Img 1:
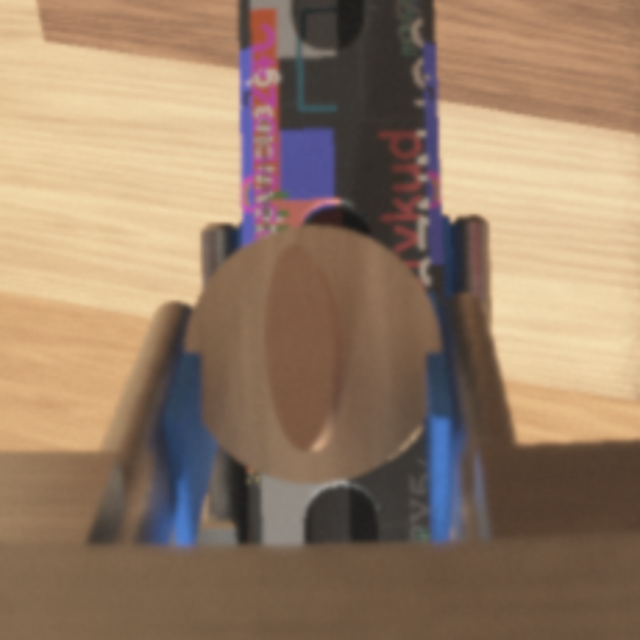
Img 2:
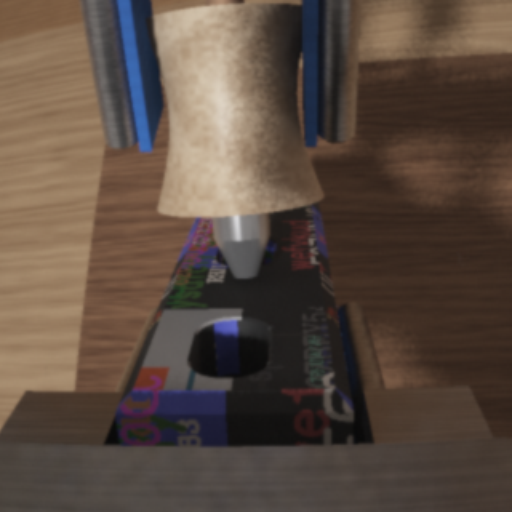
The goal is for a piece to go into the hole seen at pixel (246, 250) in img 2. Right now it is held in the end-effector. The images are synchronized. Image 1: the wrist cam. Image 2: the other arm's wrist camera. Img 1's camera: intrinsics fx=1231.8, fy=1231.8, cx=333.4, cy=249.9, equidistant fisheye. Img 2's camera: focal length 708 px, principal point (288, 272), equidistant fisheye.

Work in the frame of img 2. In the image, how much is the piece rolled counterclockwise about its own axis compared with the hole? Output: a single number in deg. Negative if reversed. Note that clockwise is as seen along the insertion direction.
+2
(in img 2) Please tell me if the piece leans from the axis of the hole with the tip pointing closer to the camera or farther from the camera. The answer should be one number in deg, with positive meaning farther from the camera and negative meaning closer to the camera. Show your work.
If it were straight, the piece would be seen about 70° from end-on
It's seen about 76° from end-on
Its tail end leans 76 - 70 = 6° farther from the camera, so its tip points closer to the camera
Final answer: -6
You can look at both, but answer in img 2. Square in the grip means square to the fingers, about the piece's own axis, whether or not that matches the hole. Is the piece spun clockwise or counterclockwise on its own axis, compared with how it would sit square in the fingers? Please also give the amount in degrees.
counterclockwise, 2°
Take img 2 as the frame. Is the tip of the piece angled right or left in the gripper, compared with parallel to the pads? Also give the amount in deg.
right, 3°
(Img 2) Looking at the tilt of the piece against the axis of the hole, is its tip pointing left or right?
right
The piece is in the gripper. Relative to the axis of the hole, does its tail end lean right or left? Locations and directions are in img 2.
left
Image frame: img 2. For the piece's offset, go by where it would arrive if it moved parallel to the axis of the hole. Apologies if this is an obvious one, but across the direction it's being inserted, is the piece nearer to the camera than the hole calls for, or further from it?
nearer
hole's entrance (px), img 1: (334, 266)
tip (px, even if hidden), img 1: (343, 372)
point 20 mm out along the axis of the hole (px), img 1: (329, 261)
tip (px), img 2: (246, 272)
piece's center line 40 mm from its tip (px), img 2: (228, 48)
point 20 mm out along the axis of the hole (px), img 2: (242, 153)
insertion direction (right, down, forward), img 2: [0.02, 0.94, 0.35]
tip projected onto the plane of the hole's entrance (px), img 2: (246, 278)
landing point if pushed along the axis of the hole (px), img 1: (343, 372)
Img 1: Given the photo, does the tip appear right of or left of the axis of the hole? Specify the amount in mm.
right, 1.3 mm
